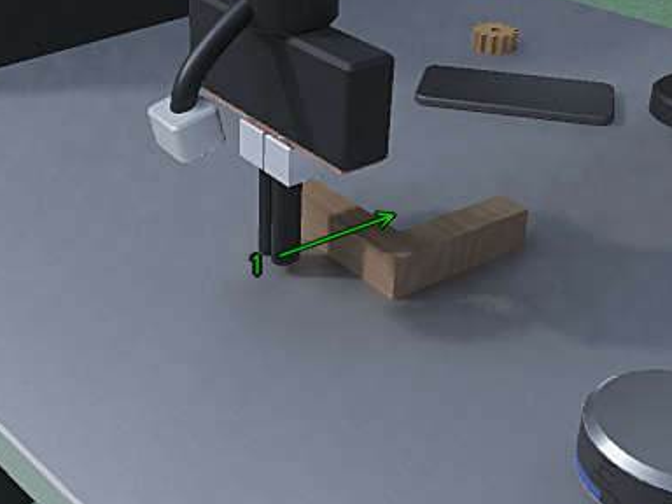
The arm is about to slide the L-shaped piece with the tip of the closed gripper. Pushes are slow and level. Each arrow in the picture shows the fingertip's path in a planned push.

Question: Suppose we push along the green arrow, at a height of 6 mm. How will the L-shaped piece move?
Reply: It slides, and turns clockwise by about 30° (seen from above).
